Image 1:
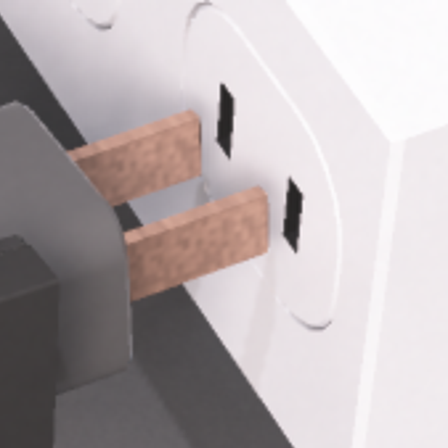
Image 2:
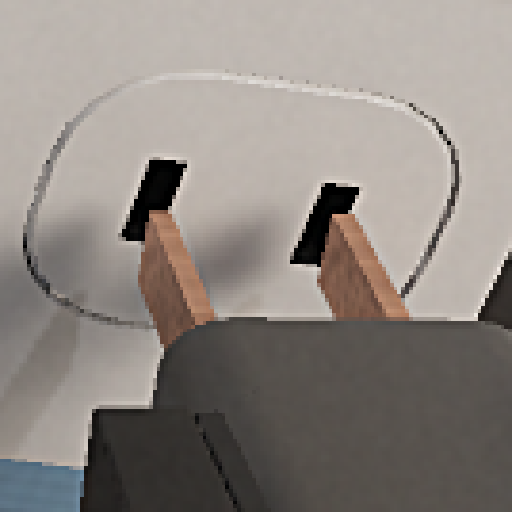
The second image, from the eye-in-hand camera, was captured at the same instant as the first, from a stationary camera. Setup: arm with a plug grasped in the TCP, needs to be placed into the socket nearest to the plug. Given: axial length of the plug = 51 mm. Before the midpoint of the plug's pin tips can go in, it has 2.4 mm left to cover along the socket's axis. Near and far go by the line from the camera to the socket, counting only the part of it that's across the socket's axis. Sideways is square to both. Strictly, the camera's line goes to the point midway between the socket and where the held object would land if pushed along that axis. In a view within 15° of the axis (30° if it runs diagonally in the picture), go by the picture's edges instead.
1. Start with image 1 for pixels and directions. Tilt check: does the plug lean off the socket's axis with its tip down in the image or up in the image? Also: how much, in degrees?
0.0°

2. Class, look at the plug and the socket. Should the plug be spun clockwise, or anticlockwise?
clockwise

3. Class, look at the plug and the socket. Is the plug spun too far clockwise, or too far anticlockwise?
anticlockwise

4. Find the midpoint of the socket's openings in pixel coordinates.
(259, 167)

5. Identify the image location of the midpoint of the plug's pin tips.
(232, 179)

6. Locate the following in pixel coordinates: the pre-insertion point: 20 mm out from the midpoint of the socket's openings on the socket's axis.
(53, 239)

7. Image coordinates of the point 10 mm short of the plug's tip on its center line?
(130, 215)

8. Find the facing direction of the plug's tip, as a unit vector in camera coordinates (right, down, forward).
[0.91, -0.36, 0.21]

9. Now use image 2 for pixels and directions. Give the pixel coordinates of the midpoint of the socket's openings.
(239, 213)

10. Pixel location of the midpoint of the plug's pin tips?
(242, 244)

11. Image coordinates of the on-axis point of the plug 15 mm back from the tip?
(322, 413)

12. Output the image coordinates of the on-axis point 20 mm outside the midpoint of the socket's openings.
(346, 440)

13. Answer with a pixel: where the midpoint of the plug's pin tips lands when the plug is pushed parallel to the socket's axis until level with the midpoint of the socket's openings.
(231, 220)

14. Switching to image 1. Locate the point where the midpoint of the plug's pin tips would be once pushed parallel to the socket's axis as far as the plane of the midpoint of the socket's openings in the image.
(256, 170)
